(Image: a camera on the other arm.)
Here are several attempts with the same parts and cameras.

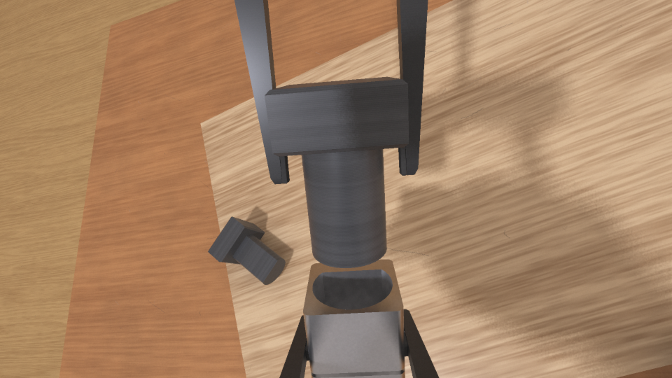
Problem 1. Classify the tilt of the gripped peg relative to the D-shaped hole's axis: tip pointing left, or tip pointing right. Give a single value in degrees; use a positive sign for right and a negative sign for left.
0
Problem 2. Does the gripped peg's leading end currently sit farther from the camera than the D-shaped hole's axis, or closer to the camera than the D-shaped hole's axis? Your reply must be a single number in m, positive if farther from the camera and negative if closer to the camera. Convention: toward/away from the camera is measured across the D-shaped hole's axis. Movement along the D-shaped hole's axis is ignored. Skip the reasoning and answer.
0.0000
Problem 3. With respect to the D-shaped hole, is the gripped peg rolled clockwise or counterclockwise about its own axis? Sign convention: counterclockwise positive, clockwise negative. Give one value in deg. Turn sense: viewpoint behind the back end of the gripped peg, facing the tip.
0
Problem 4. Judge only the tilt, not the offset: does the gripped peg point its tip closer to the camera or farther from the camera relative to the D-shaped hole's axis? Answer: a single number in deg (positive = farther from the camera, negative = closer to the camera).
0

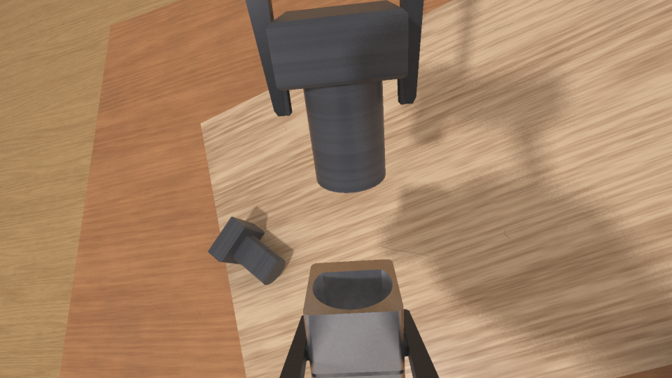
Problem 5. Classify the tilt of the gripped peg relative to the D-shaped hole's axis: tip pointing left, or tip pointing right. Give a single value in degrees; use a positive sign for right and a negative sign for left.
1
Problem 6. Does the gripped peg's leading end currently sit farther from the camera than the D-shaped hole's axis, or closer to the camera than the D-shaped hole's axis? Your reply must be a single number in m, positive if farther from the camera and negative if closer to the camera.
0.0143
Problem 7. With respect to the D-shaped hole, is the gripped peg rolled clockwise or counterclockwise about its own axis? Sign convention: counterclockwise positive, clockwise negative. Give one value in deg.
0
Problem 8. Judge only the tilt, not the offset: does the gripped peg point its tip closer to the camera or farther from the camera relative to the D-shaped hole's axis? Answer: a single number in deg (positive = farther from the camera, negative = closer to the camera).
13

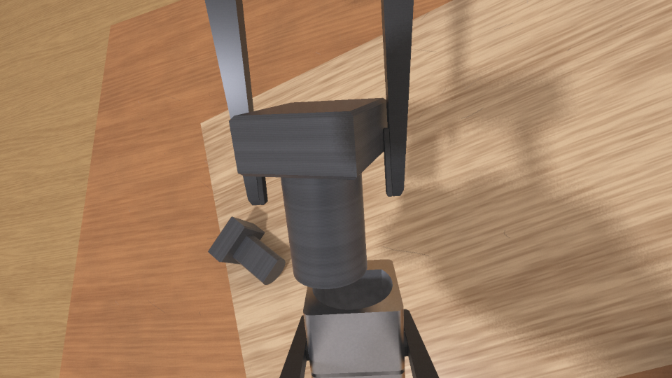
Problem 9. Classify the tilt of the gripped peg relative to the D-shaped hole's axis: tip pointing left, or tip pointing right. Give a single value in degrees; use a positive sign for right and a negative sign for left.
0
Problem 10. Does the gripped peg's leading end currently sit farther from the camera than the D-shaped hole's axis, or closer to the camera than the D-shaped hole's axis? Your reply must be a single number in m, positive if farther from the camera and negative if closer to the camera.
-0.0008
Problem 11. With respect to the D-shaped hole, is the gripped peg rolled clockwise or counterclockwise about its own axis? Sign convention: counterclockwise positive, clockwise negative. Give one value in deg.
-19
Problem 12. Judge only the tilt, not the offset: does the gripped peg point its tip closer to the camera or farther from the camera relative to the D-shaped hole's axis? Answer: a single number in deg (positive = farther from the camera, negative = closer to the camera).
0

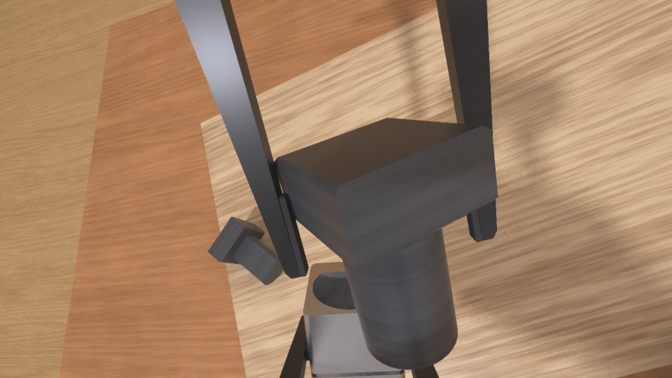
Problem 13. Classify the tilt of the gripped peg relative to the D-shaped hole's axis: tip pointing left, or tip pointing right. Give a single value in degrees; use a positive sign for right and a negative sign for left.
9
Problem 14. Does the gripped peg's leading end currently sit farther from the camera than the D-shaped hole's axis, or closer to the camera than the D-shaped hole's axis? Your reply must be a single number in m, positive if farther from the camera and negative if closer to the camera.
-0.0226
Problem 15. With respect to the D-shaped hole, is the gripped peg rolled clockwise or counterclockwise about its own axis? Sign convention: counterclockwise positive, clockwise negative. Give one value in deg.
28
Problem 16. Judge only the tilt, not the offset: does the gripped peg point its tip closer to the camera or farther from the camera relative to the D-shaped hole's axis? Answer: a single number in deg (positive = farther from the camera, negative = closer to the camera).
4
